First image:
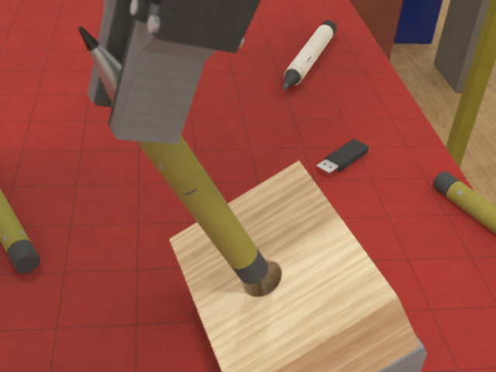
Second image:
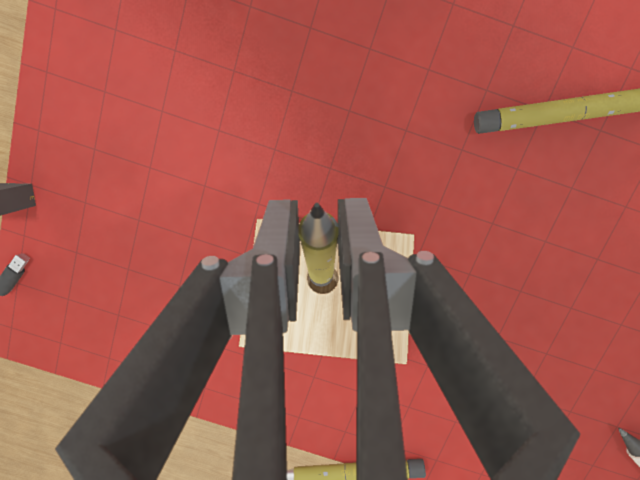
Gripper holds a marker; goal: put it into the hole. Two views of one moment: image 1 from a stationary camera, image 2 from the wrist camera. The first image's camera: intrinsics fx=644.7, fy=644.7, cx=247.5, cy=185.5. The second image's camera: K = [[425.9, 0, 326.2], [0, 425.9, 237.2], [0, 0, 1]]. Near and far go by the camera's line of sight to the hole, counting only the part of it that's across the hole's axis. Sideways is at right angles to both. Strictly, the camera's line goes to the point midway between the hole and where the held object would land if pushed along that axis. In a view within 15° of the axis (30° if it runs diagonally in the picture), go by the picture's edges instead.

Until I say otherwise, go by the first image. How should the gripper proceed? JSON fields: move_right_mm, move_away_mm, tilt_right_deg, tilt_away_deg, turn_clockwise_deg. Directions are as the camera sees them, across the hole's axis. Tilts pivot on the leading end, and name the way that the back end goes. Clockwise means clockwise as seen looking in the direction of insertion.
{"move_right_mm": 1.1, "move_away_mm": 0.9, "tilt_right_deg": 0, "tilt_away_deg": 0, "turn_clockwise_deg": 0}
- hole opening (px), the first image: [261, 277]
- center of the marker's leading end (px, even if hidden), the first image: [254, 271]
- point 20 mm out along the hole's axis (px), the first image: [245, 254]
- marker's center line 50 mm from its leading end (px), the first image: [207, 206]
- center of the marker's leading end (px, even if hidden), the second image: [321, 274]
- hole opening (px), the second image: [322, 278]
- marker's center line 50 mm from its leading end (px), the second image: [320, 260]
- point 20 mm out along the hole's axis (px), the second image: [322, 273]
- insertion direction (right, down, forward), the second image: [0.00, 0.22, 0.97]
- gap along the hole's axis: 0.0075 m
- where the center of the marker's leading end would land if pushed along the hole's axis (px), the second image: [321, 276]
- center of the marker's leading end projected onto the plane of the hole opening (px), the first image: [260, 280]
